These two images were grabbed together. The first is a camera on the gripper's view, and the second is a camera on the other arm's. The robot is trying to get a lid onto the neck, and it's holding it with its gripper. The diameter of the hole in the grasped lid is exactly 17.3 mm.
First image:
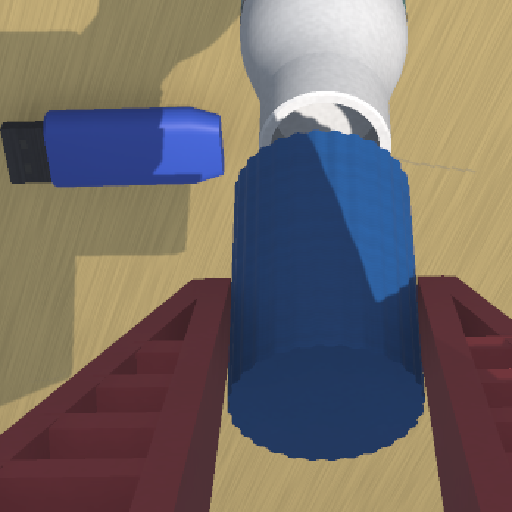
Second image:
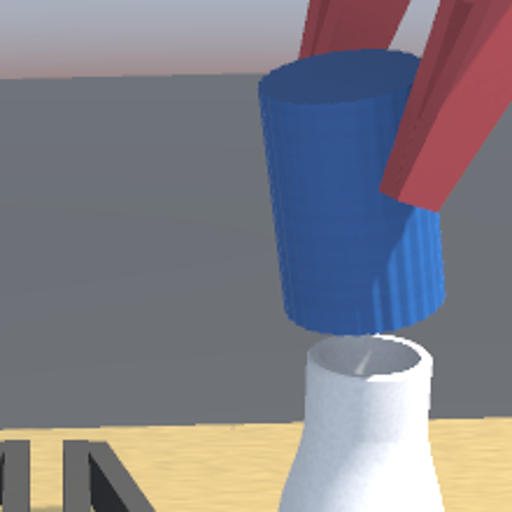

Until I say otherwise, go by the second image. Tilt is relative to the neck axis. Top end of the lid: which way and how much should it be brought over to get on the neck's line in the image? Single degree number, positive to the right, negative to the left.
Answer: 8°
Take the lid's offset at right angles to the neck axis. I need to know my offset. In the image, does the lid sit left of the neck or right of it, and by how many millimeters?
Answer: Left of it, 1.1 mm
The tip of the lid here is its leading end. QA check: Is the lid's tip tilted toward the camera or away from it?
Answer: The tip is tilted 5° away from the camera.
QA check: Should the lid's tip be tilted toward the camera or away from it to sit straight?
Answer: The tip should be tilted 5° toward the camera.
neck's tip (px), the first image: [325, 148]
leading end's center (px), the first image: [322, 192]
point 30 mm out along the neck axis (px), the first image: [327, 307]
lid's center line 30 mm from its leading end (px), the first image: [326, 394]
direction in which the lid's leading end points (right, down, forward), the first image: [-0.03, -0.73, 0.68]
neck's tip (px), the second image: [369, 355]
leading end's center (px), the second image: [364, 300]
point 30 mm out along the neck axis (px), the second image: [381, 140]
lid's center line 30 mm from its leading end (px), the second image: [343, 86]
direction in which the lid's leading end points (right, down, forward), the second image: [0.17, 0.89, 0.43]
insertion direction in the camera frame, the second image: [0.02, 0.93, 0.38]
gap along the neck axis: 8.0 mm
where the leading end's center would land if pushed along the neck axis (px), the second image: [361, 355]
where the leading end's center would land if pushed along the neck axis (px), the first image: [321, 154]
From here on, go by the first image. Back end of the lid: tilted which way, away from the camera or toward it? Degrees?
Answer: Away from the camera, 9°
